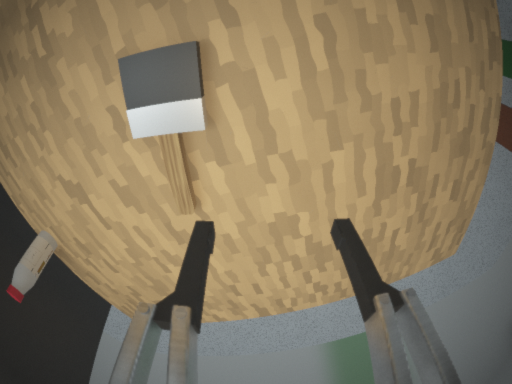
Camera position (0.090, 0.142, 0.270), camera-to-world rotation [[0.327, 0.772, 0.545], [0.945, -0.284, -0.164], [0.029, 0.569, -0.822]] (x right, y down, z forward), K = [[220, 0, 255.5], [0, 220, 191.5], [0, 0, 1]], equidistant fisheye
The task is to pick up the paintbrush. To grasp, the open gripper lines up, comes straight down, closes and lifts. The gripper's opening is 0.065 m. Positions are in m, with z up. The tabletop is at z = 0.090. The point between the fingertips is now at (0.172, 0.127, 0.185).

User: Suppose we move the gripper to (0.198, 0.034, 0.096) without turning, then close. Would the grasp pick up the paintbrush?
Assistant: Yes.

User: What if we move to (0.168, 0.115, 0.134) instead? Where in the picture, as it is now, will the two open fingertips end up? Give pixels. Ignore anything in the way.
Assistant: (206, 179) and (295, 179)

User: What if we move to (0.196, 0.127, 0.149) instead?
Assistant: (234, 216) and (321, 214)

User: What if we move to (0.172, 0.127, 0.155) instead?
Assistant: (220, 196) and (318, 195)

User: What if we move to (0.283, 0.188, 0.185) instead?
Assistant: (339, 293) and (398, 282)

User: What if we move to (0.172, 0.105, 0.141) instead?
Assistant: (195, 193) and (285, 192)

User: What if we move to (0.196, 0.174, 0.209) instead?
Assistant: (318, 269) and (416, 255)

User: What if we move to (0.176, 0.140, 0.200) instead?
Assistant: (239, 248) and (363, 242)

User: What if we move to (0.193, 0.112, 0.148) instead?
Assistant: (214, 218) and (301, 217)
